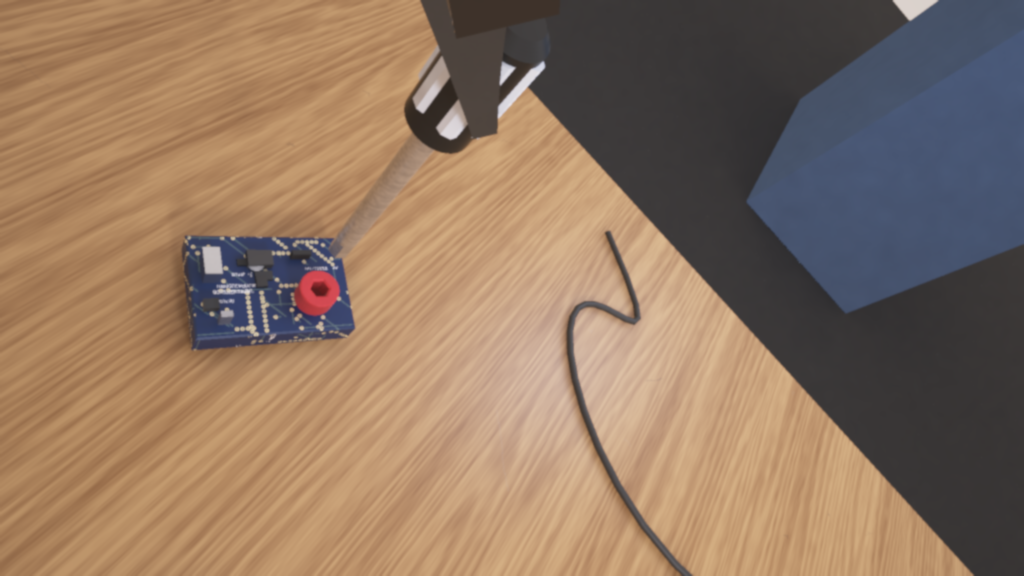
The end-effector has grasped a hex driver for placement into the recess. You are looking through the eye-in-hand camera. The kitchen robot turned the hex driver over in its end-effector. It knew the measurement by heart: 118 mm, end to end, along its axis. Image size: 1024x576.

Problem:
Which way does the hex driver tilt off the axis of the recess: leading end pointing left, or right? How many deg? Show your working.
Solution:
Leading end at [338, 250]
50 mm back along its center line: [392, 180]
If it were straight, that would be at [391, 174]
The difference has a component of 2.2 px right
At about 3.42 px/mm, that's 2.2 / 3.42 = 0.6 mm
Its back end leans asin(0.6 / 50) = 1° that way, so its leading end points left
Answer: Left, 1°

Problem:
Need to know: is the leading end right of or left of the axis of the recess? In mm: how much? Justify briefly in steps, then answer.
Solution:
Leading end at [338, 250], recess at [320, 288]
Gap along the axis ≈ 35.6 mm
Pushed straight in, it lands at [310, 290]
Its miss has a component of 9.6 px left
Scale that way ≈ 2.57 px/mm
Offset = 9.6 / 2.57 = 3.7 mm
Answer: Left, 3.7 mm

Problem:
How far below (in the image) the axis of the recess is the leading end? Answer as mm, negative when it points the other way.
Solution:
2.0
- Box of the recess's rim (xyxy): [311, 280, 329, 295]
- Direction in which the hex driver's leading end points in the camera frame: [-0.53, 0.36, 0.77]
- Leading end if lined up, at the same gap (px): [349, 248]
